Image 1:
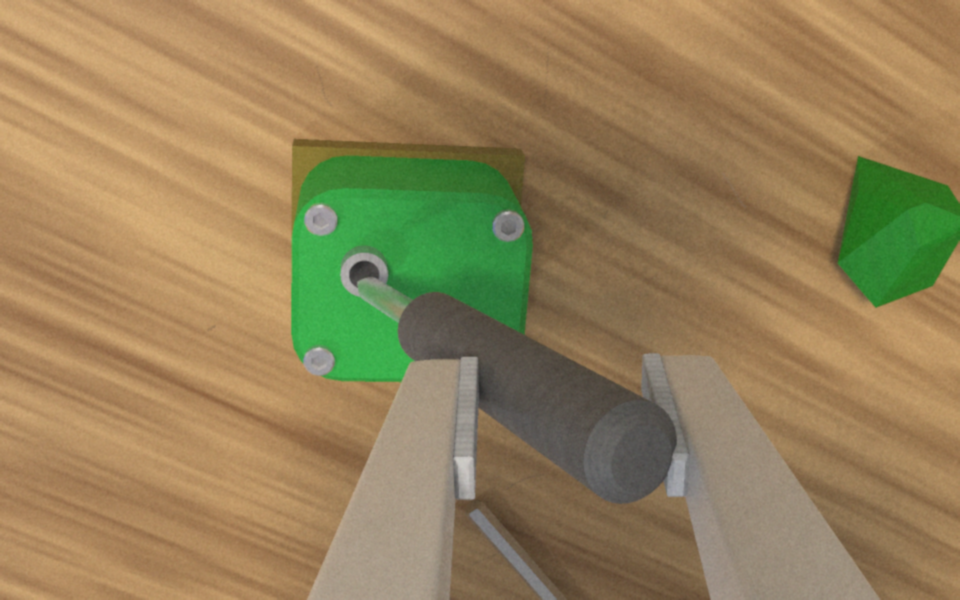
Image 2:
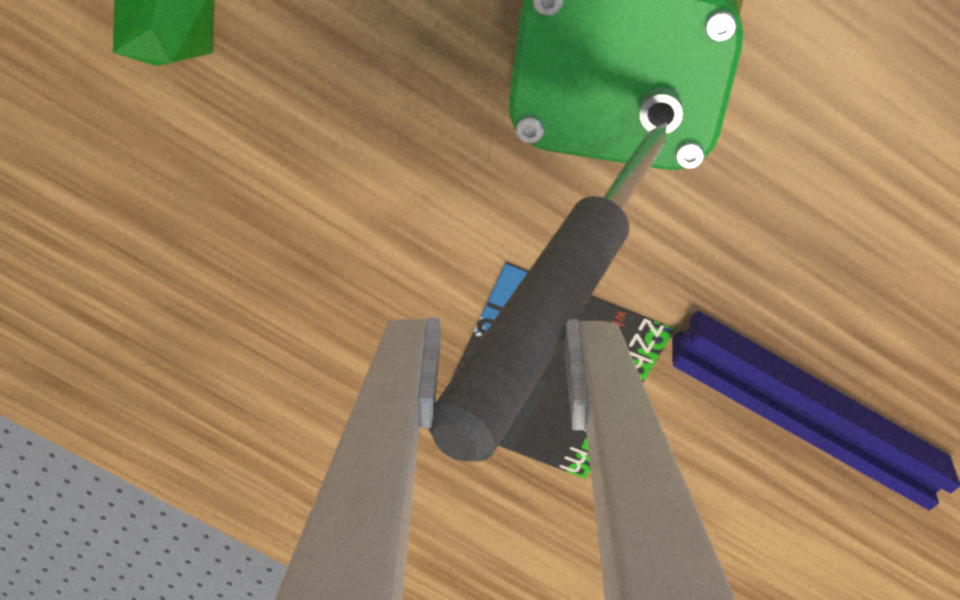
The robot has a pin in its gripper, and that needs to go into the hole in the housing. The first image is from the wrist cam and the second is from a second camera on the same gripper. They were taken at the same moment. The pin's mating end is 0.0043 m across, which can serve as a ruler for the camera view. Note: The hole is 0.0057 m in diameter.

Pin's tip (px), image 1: (359, 282)
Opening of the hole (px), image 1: (364, 275)
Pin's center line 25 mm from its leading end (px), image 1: (405, 311)
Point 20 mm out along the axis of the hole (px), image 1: (364, 315)
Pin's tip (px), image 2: (665, 123)
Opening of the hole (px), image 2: (661, 114)
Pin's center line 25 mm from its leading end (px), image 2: (623, 187)
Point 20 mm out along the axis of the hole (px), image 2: (661, 156)
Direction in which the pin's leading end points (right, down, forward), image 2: [0.44, -0.60, 0.67]
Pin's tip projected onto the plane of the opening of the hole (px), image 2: (665, 115)
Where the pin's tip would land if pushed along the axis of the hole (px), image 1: (359, 274)

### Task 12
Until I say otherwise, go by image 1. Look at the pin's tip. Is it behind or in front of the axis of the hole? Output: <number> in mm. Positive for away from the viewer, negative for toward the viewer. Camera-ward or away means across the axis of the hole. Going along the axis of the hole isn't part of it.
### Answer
-0.1

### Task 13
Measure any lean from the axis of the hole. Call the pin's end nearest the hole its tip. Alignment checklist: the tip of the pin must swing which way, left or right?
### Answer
right

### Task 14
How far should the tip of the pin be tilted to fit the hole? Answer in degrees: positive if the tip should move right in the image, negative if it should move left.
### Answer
+17°

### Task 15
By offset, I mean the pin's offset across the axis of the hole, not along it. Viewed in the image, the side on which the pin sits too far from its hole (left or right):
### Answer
Left

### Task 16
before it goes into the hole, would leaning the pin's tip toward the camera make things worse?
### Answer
no

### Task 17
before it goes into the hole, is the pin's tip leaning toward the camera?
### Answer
no
